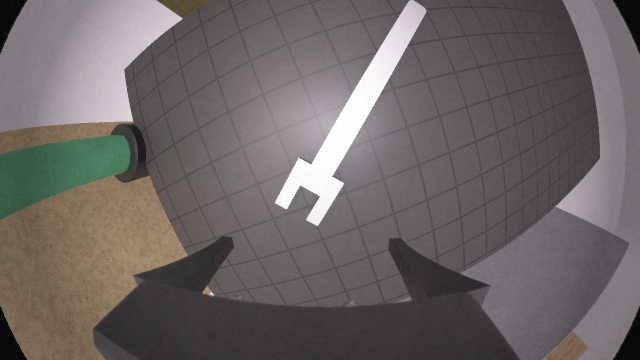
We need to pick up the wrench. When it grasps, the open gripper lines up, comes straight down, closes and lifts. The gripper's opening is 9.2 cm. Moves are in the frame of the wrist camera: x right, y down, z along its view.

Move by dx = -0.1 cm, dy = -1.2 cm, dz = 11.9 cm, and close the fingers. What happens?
It swings in the fingers, since they grip too far from its center of mass.
